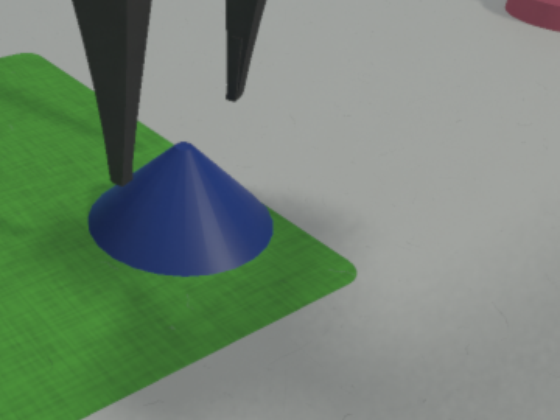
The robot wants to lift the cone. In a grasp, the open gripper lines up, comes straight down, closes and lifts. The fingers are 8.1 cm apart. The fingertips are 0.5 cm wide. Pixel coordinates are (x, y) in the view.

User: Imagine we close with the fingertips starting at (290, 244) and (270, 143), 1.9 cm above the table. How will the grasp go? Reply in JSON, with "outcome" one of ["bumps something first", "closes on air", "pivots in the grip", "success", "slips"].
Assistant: {"outcome": "closes on air"}
